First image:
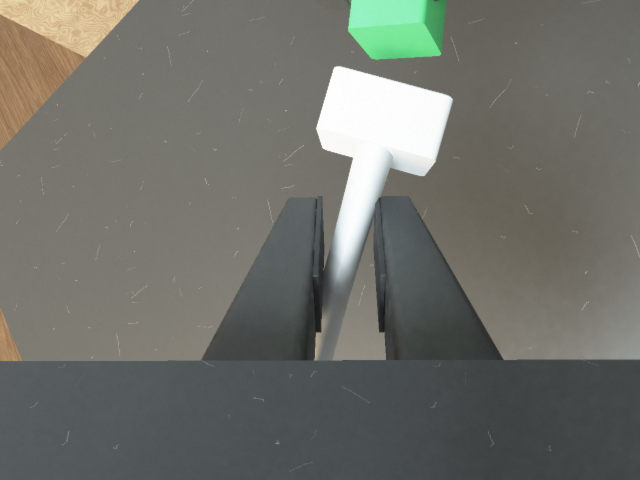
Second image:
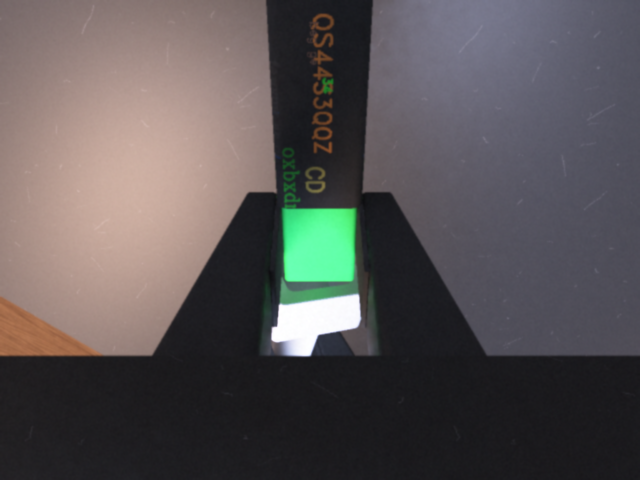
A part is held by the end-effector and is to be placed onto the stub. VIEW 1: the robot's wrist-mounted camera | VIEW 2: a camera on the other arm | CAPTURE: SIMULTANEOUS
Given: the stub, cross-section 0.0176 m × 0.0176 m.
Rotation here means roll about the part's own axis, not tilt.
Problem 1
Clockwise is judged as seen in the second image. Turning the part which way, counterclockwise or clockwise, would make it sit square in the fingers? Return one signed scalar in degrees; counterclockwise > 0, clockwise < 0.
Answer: 1
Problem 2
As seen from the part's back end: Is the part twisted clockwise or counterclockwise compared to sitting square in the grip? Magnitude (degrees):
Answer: Counterclockwise, 1 degree
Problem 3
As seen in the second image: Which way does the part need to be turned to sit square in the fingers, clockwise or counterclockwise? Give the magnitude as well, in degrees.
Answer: Counterclockwise, 1 degree
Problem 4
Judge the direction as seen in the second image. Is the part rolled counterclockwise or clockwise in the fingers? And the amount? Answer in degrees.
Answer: Clockwise, 1 degree
